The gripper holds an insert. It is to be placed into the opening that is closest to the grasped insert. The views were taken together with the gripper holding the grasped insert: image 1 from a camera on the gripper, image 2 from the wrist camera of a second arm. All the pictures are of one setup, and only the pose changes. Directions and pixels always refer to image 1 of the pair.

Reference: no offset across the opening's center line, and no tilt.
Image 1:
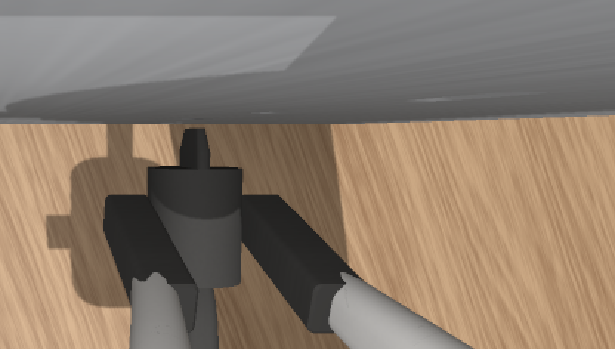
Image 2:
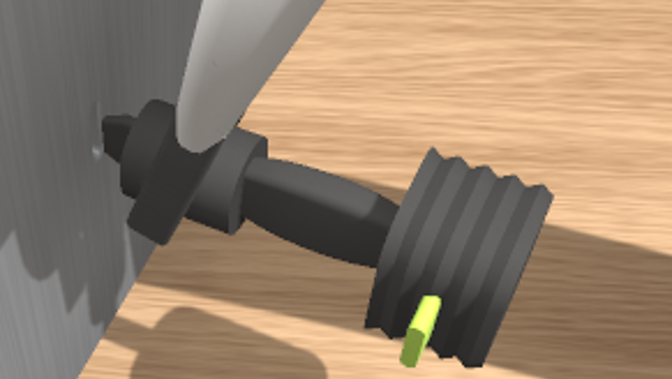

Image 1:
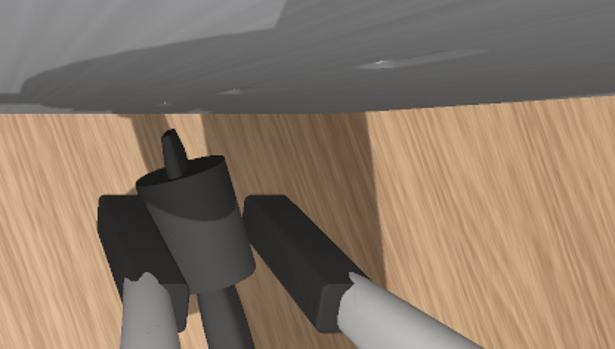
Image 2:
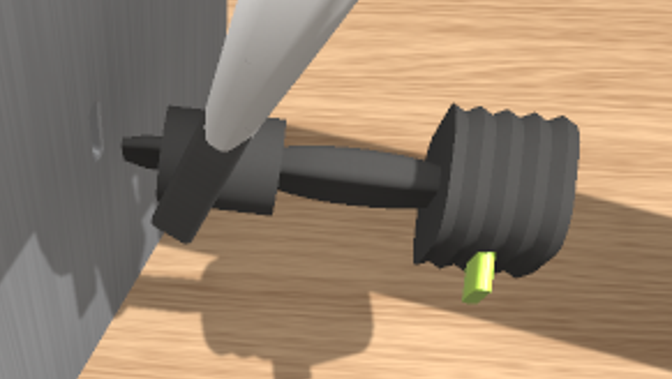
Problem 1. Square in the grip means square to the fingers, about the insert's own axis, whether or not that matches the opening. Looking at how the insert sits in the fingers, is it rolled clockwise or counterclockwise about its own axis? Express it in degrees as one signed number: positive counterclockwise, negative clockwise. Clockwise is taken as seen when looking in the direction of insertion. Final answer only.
21.2
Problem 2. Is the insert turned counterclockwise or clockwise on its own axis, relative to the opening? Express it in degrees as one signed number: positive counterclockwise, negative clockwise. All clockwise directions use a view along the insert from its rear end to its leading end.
20.8
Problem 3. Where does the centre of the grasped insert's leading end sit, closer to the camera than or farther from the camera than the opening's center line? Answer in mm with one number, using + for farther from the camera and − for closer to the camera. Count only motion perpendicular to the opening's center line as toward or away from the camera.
3
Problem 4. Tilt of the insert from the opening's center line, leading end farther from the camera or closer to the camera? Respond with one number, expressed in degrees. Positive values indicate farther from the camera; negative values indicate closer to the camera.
-7.5
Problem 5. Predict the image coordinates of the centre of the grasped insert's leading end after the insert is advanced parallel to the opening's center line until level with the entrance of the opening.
(168, 104)

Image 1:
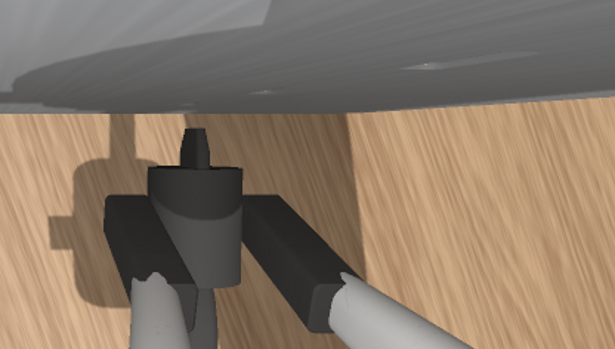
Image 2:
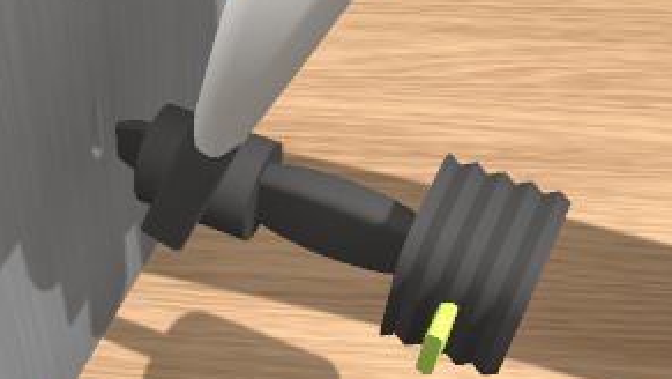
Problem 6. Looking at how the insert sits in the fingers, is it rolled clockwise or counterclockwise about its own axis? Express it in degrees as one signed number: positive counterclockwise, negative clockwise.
0.5
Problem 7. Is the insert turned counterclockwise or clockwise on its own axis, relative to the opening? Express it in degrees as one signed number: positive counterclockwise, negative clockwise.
0.0
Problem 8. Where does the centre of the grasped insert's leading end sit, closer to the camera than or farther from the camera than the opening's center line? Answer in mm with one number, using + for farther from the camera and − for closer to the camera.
0
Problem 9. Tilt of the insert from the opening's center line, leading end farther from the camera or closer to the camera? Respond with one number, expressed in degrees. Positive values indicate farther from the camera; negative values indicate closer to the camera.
-0.2
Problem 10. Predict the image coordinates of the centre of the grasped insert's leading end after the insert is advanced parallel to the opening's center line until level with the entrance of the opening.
(195, 103)
